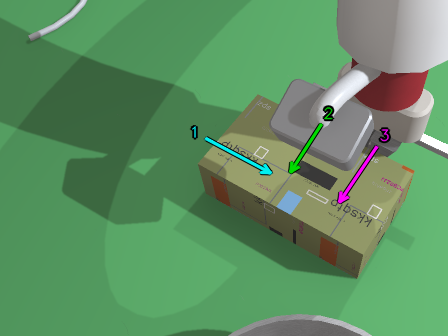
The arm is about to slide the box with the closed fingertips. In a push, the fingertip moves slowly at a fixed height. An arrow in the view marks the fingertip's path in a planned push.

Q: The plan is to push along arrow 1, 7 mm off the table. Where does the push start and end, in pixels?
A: From (206, 138) to (270, 172)

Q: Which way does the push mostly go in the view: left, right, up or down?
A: right

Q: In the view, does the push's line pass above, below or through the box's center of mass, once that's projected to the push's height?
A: Through it

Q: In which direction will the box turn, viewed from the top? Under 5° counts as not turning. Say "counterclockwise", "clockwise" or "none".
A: none
